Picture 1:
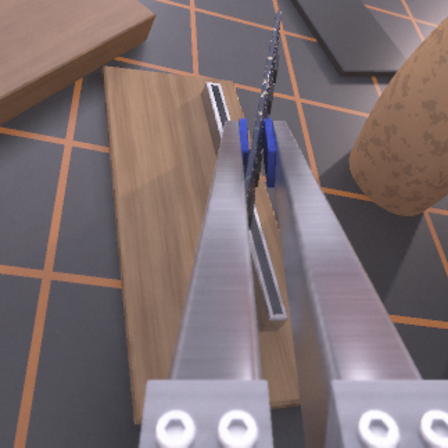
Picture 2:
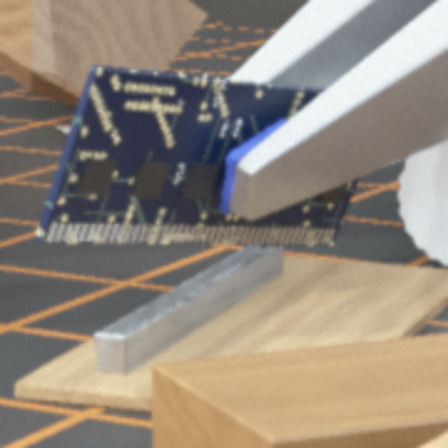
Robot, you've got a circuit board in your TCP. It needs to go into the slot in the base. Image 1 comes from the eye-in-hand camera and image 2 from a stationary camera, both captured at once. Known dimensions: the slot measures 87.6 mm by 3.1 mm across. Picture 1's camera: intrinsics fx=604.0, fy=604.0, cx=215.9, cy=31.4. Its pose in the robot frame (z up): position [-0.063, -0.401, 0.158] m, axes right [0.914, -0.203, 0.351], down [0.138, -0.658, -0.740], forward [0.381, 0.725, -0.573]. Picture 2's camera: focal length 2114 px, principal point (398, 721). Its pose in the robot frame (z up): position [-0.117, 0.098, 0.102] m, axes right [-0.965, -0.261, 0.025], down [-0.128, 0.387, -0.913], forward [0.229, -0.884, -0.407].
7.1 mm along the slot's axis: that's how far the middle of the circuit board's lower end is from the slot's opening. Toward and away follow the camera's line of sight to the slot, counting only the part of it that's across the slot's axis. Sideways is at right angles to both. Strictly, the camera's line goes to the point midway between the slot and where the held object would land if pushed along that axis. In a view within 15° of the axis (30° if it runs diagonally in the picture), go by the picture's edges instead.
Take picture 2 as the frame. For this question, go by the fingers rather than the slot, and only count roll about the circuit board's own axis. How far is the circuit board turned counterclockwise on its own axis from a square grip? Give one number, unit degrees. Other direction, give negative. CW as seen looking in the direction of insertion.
-11.3
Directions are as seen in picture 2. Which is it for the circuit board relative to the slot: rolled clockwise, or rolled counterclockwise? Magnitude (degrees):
Clockwise, 22.9 degrees
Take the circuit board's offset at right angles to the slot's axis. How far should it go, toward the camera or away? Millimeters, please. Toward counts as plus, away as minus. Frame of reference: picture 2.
+3.2 mm
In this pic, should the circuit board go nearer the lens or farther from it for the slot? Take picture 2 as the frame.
Nearer
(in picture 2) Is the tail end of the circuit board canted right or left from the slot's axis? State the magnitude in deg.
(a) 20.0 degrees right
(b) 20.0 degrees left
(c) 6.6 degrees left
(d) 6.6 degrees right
a
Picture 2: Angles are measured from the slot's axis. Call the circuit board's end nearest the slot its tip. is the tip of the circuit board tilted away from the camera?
yes
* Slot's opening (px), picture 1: (241, 181)
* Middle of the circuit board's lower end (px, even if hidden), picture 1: (255, 175)
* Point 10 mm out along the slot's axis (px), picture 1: (253, 162)
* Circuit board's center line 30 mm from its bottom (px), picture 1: (260, 115)
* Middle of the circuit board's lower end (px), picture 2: (196, 243)
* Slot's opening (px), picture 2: (198, 282)
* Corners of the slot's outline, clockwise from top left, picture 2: (106, 331), (260, 241), (274, 242), (122, 333)
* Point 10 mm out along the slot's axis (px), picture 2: (197, 231)
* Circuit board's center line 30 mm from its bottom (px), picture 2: (248, 98)
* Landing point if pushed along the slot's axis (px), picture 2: (196, 279)
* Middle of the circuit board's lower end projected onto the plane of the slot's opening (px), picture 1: (247, 188)
